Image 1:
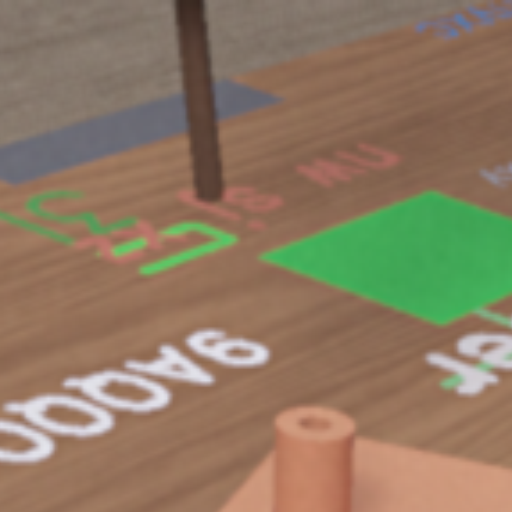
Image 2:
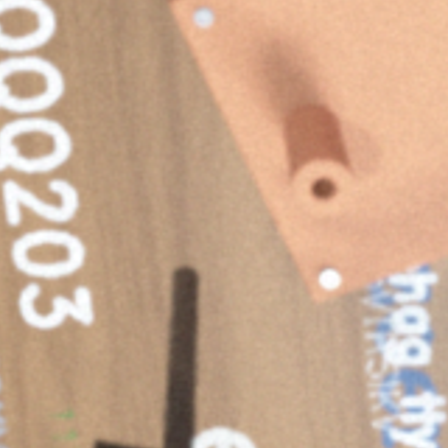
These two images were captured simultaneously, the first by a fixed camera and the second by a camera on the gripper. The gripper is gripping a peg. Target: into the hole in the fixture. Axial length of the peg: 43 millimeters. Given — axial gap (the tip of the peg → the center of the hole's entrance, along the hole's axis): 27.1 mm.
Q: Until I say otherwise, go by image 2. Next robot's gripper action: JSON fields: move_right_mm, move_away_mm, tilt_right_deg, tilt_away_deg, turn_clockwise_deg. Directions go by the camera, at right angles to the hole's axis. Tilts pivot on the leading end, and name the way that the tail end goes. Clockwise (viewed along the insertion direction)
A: {"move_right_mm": 25.1, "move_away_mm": 5.6, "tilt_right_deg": 2, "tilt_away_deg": -7, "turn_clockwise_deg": 0}
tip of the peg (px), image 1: (210, 197)
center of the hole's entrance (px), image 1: (315, 423)
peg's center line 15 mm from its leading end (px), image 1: (199, 102)
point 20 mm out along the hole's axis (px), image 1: (319, 300)
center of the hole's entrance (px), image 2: (323, 188)
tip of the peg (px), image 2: (186, 276)
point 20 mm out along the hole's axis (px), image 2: (340, 267)
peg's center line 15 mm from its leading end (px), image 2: (182, 364)
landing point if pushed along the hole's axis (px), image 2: (187, 170)
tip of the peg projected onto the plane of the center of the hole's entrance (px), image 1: (207, 363)
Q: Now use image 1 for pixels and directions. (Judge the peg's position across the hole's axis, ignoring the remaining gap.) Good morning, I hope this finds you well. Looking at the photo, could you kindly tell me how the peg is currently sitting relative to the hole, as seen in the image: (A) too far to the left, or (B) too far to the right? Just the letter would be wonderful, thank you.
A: A
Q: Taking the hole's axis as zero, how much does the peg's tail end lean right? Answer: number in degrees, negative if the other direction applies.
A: -6
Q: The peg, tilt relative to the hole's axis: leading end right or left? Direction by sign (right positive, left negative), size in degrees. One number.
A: +6
